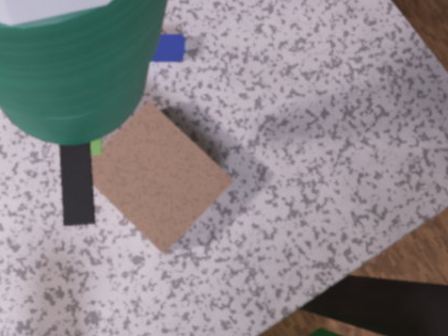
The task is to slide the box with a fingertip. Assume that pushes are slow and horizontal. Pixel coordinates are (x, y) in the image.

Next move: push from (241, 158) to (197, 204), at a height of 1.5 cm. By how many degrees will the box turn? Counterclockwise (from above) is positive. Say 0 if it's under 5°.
-30
